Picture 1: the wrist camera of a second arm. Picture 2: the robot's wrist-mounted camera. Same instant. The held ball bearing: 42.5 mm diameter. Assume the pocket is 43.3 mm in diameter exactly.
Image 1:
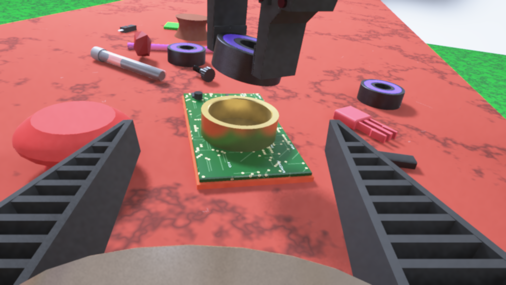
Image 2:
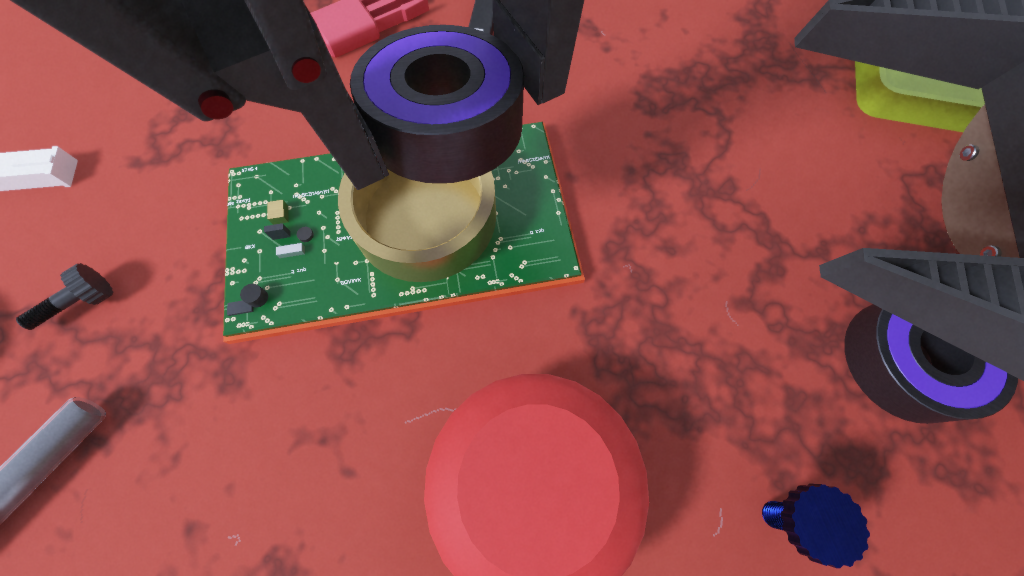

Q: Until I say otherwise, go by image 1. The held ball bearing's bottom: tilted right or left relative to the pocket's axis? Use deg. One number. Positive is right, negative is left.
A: -10

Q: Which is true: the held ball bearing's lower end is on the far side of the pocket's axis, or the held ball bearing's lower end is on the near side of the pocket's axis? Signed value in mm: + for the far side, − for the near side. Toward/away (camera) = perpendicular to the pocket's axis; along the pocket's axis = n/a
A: -13.8

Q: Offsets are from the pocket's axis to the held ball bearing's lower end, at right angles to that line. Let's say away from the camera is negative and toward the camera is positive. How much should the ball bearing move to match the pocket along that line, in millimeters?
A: -13.8 mm

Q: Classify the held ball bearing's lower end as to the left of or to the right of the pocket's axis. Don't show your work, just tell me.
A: Right

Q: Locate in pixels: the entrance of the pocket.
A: (240, 110)

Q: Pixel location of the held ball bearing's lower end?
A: (246, 70)

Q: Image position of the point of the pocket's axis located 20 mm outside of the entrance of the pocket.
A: (242, 82)

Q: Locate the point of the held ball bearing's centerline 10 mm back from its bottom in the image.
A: (250, 54)

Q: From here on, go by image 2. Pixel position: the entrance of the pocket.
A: (416, 191)

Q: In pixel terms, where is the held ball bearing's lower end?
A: (444, 125)

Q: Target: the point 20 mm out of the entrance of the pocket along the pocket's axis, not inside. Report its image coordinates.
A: (403, 154)

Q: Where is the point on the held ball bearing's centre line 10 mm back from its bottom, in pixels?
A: (440, 94)

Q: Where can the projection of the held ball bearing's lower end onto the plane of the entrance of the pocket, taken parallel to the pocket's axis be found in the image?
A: (457, 190)

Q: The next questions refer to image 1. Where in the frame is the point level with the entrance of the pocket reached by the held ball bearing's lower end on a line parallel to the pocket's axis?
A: (241, 119)
